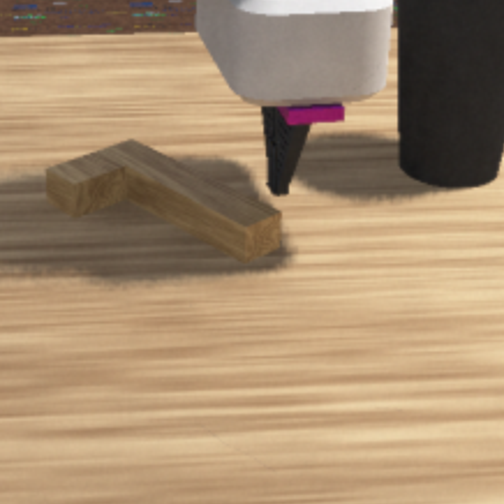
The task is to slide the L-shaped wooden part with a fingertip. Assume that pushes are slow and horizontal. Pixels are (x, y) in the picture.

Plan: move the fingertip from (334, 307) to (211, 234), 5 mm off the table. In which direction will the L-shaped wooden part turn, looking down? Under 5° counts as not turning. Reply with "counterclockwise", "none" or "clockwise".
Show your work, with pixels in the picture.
In the picture, it goes mostly left.
The center of mass is at (161, 193). Projected to the push's height, it's at (161, 200).
The push's line passes through the center of mass.
Pushing left, through the center of mass, slides it with almost no turn.
Answer: none
